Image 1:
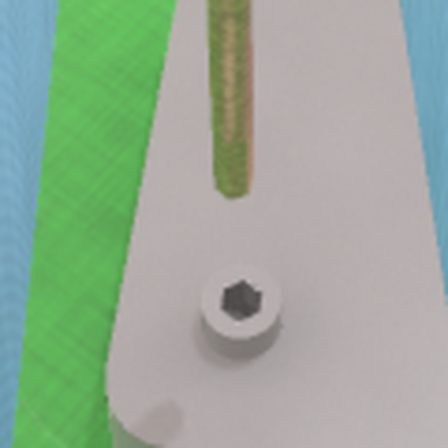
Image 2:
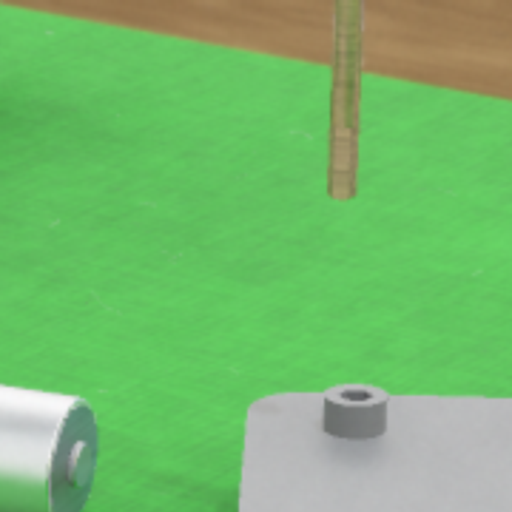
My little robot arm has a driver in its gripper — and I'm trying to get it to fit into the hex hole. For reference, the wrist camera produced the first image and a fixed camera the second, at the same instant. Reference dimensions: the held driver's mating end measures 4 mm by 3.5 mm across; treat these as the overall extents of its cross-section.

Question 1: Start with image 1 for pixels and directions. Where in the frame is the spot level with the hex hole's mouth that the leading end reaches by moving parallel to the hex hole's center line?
[237, 326]
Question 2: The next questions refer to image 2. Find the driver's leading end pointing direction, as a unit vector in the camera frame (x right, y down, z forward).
[0.01, 0.90, 0.43]
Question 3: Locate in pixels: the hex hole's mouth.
[355, 394]
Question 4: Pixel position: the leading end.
[341, 196]
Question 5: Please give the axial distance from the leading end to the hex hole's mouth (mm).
27.9 mm
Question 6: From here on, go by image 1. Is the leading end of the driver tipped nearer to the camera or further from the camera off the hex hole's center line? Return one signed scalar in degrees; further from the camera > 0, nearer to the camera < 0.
0
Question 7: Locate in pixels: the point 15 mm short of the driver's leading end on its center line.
[231, 94]
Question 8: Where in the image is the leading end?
[234, 184]
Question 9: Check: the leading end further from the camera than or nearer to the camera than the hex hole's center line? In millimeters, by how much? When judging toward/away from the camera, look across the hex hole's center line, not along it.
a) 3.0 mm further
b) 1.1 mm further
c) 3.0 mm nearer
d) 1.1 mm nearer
c
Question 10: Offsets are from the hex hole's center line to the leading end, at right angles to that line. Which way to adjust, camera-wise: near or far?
Far.
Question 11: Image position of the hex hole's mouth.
[241, 300]
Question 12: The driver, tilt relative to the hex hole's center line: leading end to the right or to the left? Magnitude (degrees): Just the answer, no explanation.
0 deg
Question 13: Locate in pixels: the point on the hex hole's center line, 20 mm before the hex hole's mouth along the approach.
[238, 200]
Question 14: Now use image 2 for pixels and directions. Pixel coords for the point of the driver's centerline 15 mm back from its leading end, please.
[345, 86]
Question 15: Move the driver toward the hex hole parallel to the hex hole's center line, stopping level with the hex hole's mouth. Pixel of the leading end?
[333, 394]
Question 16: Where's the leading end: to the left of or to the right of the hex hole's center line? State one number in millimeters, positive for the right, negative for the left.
-3.0
